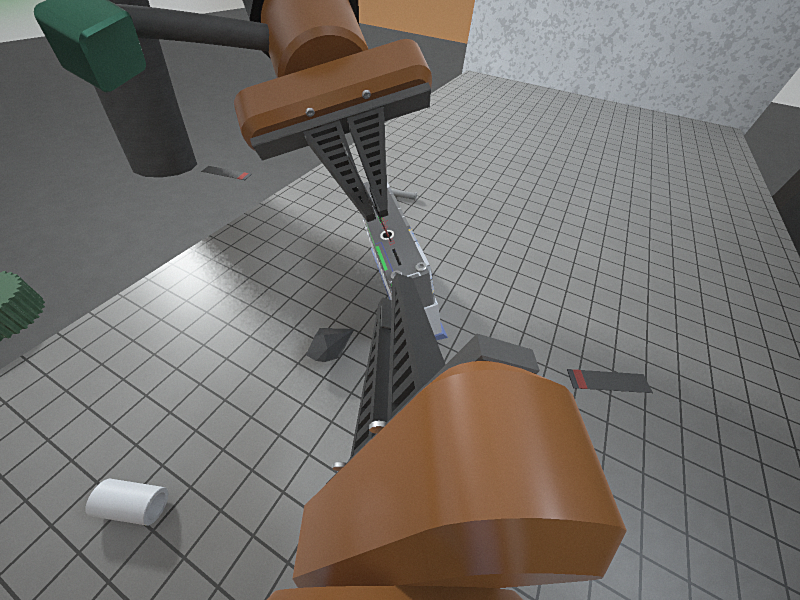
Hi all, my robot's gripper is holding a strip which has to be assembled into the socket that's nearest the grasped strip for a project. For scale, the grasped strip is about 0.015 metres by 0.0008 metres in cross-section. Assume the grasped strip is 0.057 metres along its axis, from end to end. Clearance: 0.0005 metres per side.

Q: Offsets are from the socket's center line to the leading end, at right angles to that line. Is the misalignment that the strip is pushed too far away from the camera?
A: Yes

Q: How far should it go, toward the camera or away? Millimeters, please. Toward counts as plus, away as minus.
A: +5 mm

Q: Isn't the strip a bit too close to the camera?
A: No

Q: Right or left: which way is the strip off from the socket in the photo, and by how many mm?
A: Left, 2 mm

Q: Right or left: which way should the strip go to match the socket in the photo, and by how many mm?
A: Right, 2 mm

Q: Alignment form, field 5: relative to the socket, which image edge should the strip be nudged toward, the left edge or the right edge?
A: Right edge

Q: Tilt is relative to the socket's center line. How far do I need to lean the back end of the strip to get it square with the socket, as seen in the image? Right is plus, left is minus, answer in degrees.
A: 9.8°

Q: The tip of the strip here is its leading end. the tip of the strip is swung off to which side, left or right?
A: right
